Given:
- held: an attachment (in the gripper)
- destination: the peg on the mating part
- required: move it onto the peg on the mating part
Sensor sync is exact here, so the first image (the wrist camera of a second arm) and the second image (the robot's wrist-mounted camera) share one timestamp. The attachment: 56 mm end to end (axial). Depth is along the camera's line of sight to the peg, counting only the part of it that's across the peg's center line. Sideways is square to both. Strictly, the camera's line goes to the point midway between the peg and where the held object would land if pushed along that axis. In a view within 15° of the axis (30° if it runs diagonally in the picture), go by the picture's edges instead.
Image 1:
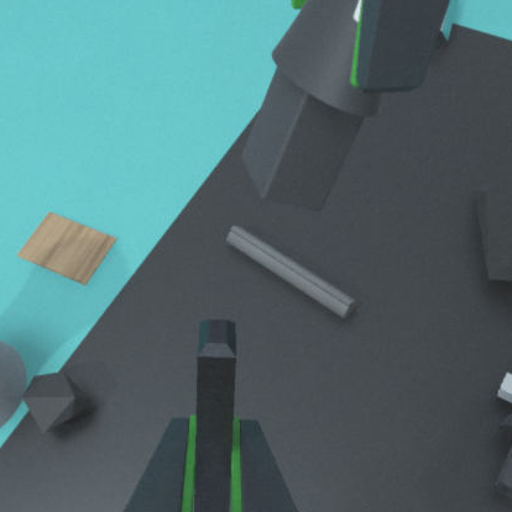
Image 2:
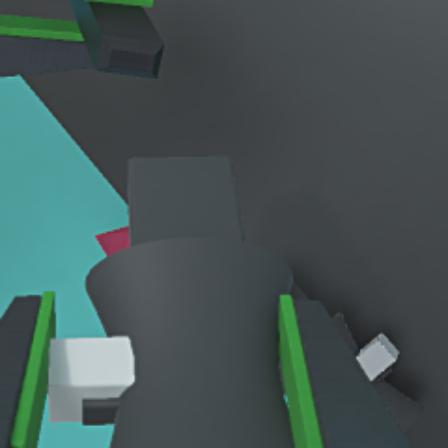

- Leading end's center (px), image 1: [279, 183]
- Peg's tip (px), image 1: [217, 331]
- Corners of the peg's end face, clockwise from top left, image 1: [208, 319], [227, 319], [226, 343], [207, 343]
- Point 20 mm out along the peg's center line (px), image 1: [220, 234]
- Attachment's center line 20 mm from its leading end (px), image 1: [322, 82]
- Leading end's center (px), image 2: [179, 183]
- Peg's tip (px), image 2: [131, 60]
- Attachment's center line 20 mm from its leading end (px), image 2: [188, 278]
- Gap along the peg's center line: 28.0 mm
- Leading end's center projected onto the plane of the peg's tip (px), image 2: [148, 116]
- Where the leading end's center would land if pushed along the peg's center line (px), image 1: [271, 318]
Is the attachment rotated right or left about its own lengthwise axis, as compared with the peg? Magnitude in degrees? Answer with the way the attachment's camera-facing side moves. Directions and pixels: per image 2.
13 degrees left
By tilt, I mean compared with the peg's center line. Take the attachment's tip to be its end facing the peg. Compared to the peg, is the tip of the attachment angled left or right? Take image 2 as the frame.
Right.
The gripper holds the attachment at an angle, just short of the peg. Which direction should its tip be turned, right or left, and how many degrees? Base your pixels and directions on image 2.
Left, 13 degrees
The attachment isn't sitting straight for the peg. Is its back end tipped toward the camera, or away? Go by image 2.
Away
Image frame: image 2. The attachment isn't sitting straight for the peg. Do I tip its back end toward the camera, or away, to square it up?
Toward
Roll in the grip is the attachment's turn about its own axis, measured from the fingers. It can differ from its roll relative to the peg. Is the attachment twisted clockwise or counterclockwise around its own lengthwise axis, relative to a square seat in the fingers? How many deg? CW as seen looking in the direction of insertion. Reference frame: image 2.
1 degree clockwise
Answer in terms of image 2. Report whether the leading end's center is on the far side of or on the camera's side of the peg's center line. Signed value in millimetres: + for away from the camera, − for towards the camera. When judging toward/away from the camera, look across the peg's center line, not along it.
11.5
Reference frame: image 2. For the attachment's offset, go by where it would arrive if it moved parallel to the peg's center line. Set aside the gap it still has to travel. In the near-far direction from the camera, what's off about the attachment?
It's too far from the camera.
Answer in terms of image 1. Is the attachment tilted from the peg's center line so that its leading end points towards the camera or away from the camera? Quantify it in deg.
3 degrees away
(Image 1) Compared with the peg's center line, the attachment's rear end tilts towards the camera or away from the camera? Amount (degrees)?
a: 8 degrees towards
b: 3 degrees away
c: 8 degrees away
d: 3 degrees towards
d
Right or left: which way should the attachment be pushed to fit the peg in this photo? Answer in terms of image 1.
It should be pushed to the left.
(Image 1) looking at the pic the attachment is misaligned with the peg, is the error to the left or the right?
to the right
